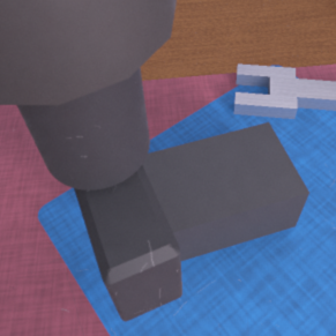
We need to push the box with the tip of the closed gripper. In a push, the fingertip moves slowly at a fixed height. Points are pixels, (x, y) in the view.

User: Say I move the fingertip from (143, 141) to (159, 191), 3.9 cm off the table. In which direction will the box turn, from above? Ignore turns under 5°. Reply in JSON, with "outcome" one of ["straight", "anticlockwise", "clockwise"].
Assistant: {"outcome": "anticlockwise"}

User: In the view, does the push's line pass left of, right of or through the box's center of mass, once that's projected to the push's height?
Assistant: Left of it

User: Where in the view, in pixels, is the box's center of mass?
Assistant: (216, 192)

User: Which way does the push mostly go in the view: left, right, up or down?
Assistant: down
